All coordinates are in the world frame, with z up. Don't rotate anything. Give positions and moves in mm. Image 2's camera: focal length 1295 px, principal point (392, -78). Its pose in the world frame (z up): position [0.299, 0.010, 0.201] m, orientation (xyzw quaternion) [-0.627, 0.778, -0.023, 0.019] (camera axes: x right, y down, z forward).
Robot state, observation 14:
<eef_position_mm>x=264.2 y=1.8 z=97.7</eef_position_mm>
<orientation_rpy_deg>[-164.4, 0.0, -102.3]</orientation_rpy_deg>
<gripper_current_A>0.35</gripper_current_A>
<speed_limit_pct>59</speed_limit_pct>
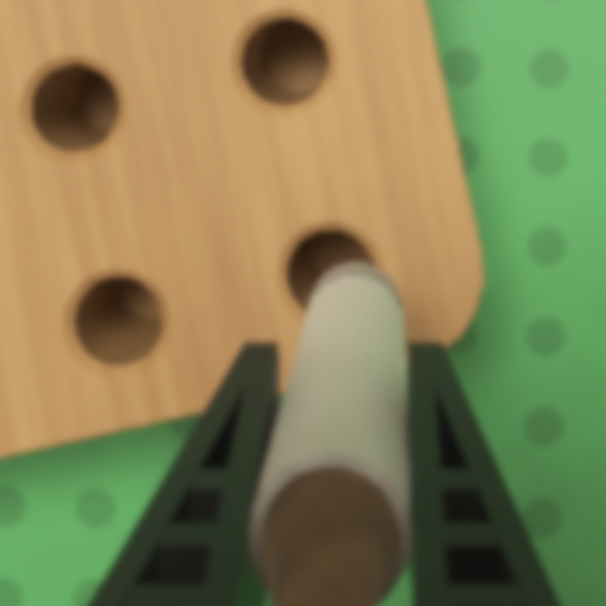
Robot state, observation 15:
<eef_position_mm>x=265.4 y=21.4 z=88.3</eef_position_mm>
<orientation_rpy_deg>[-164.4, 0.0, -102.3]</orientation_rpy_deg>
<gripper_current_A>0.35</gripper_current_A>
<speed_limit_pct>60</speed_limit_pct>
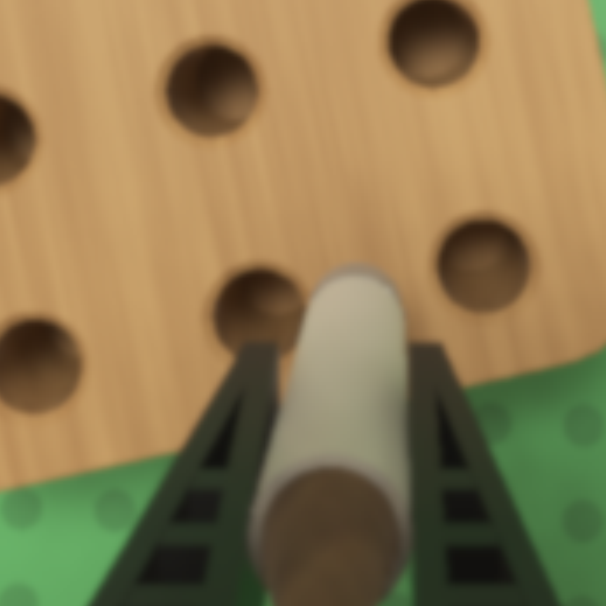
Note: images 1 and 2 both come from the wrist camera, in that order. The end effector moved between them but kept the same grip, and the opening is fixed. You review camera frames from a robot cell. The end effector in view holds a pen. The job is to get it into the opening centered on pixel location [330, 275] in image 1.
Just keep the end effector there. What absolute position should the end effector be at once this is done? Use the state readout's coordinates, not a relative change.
x=265.4 y=21.4 z=88.3

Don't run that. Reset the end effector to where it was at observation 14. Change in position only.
x=-1.2 y=-19.6 z=9.4
